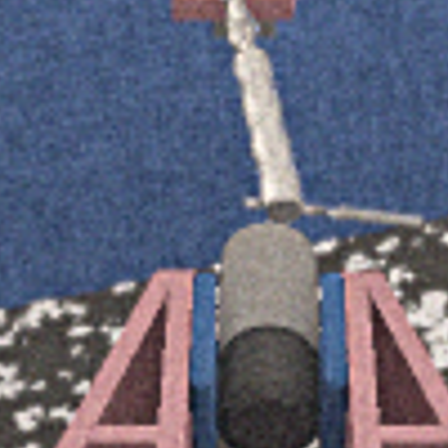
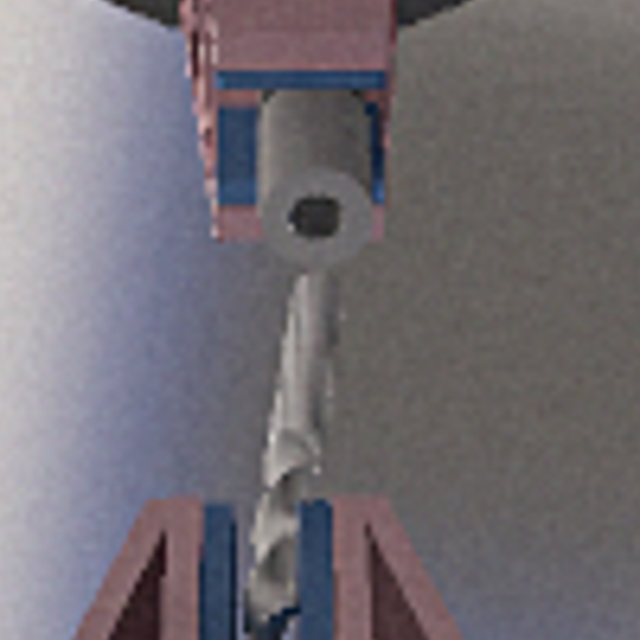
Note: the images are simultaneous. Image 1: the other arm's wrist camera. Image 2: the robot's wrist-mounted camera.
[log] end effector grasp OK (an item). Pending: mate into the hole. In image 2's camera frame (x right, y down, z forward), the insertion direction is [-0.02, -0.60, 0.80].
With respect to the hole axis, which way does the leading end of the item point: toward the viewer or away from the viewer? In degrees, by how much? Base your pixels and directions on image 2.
away, 8°
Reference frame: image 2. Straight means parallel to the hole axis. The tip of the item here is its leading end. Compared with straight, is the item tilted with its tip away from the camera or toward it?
It's tilted with its tip away from the camera.
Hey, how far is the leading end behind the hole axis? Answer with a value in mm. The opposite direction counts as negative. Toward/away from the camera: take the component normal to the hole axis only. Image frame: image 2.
1.6
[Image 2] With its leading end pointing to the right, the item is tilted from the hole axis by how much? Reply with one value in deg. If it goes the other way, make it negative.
4
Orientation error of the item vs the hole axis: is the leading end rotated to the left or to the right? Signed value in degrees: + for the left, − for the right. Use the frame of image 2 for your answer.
-4
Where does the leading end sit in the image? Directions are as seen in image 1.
x=285, y=210
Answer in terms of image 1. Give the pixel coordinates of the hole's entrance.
x=268, y=261
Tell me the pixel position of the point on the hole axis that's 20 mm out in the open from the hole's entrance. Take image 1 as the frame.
x=268, y=147
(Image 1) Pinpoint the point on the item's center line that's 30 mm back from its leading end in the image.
x=246, y=40
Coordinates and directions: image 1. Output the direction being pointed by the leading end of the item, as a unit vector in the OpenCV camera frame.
[0.13, 0.65, -0.75]
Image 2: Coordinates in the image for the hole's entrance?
x=317, y=217
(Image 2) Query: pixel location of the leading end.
x=319, y=292
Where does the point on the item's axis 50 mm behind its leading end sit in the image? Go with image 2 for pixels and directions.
x=269, y=631
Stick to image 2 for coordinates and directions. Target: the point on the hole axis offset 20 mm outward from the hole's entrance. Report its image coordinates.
x=322, y=357
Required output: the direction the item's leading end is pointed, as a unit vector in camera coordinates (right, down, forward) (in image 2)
[0.06, -0.49, 0.87]
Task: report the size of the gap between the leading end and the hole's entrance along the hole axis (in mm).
8.4 mm
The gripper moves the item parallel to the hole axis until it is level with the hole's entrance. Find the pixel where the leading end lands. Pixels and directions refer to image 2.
x=317, y=236
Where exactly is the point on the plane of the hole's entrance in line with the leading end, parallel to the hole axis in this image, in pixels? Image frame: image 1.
x=286, y=261
